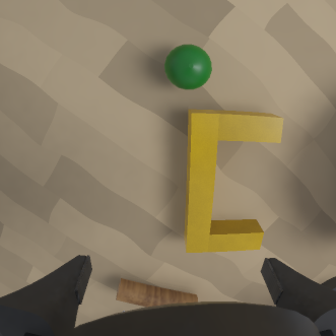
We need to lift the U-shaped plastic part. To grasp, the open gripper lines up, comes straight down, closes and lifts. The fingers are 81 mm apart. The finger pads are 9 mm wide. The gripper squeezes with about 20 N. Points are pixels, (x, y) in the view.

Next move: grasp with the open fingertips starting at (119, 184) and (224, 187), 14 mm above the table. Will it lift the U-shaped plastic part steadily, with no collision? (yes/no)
yes
